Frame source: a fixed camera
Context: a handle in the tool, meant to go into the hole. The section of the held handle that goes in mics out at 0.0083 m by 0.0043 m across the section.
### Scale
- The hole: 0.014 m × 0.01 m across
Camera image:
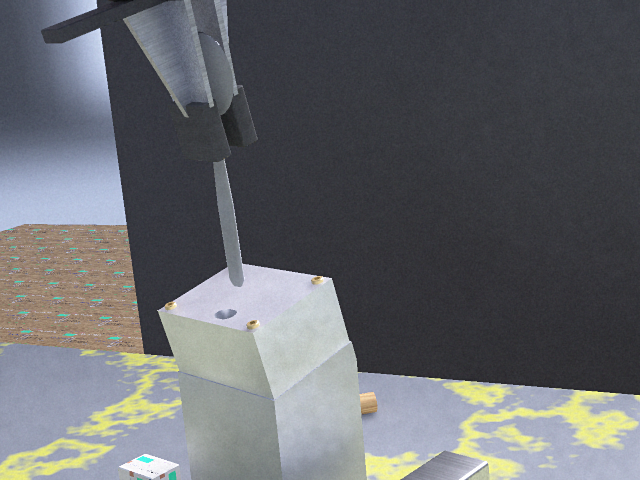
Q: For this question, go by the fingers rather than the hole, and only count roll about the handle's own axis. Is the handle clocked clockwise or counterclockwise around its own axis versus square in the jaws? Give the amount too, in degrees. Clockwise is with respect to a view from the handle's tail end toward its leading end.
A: Unclear from this view: probably between 10 deg counterclockwise and 40 deg counterclockwise. A closer look or another angle would help.
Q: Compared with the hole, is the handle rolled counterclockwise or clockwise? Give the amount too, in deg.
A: Unclear from this view: somewhere between 5 deg counterclockwise and 35 deg counterclockwise. A closer look or another angle would help.
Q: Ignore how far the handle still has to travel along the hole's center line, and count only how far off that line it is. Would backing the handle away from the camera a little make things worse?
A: No
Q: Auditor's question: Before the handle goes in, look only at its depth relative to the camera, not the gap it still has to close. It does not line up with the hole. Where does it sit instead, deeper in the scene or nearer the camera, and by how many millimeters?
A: Nearer the camera, 5.1 mm
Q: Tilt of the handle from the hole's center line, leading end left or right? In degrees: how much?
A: left, 7 deg
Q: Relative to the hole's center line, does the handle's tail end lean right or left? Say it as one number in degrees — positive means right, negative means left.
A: +7
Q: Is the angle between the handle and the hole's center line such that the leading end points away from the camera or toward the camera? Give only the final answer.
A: away
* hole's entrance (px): [225, 314]
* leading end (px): [237, 285]
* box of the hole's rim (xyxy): [213, 308, 236, 319]
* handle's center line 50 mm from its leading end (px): [225, 202]
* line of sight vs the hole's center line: 66 deg
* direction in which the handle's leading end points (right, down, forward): [0.08, 0.84, 0.54]
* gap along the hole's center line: 15.6 mm
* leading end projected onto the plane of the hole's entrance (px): [246, 311]
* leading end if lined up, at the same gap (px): [216, 288]
